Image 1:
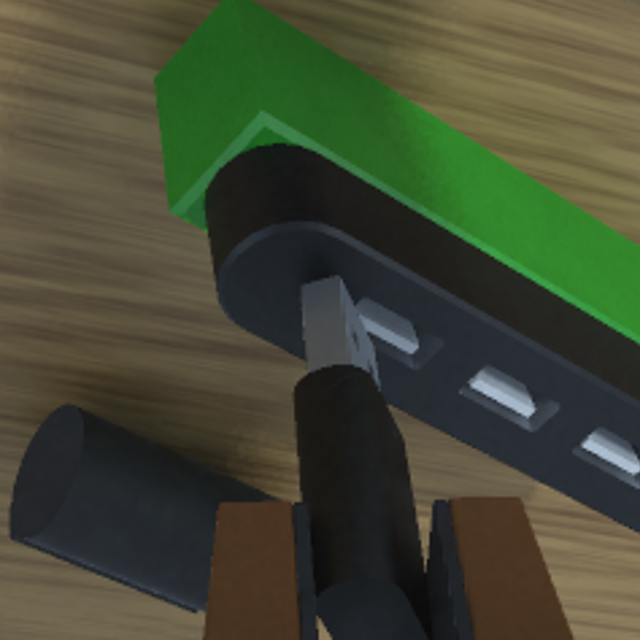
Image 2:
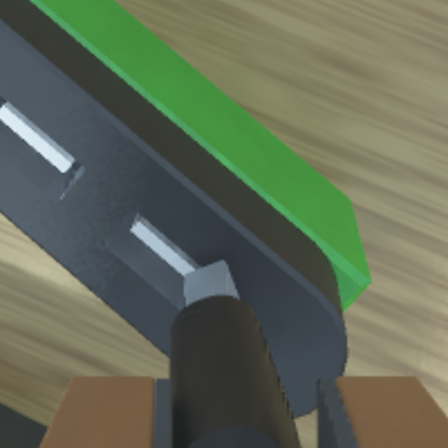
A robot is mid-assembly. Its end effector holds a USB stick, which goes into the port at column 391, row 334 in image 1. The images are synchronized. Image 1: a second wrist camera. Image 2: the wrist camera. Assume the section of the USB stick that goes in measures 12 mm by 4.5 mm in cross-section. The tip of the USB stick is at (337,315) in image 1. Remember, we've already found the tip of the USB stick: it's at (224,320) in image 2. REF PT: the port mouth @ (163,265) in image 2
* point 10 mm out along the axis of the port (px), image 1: (415,410)
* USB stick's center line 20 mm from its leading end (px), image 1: (358,492)
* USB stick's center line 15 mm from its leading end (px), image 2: (234,398)
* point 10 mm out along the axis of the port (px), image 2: (151,312)
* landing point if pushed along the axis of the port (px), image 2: (225,314)
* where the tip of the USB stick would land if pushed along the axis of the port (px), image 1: (334,306)

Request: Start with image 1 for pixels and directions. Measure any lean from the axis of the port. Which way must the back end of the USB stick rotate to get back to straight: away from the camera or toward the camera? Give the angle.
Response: Toward the camera, 2°

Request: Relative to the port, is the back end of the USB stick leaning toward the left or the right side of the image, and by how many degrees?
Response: Toward the left side, 6 degrees

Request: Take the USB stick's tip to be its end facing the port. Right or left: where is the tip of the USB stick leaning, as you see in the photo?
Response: right

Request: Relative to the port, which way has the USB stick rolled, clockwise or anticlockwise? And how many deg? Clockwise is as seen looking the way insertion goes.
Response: clockwise, 30°

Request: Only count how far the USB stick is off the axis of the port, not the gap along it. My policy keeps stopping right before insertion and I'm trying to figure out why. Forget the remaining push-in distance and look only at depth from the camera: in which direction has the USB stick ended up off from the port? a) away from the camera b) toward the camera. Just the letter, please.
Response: b
